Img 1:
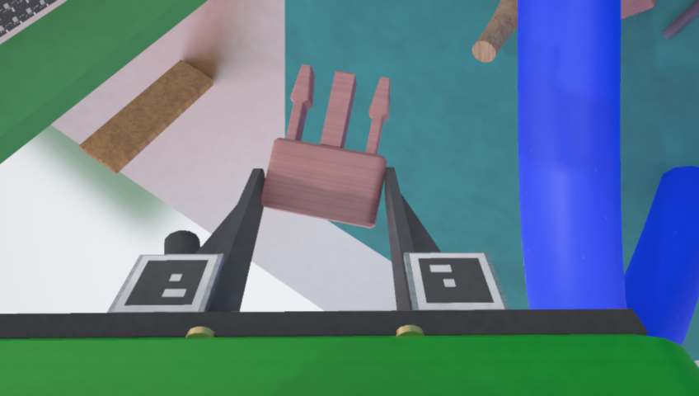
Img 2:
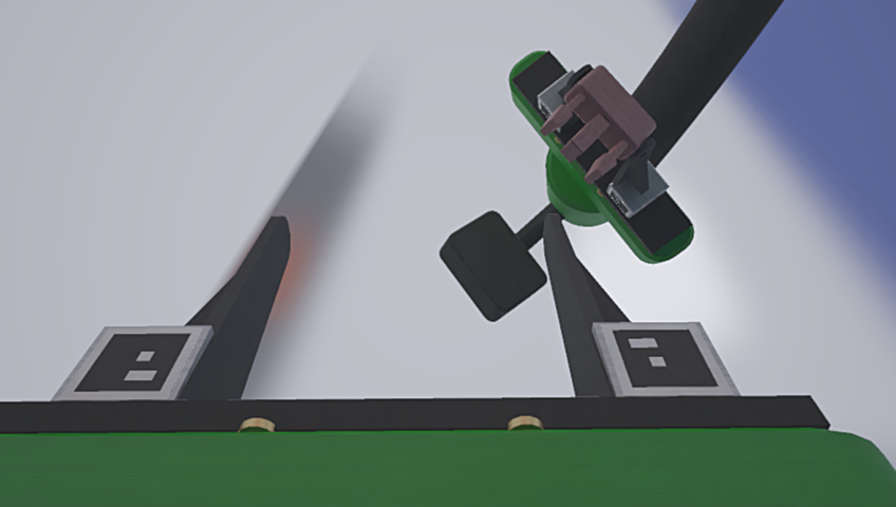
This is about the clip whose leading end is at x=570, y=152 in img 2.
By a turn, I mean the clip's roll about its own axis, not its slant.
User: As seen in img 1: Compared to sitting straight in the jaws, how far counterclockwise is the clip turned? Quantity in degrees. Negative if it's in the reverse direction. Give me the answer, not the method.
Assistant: 5

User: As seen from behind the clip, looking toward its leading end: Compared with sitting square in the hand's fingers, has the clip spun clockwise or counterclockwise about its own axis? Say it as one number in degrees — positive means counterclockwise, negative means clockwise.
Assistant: 5

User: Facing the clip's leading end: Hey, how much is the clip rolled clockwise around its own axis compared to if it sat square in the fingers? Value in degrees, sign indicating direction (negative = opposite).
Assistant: 5

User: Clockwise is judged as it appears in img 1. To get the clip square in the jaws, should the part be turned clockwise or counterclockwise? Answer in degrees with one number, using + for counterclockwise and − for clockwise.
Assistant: -5
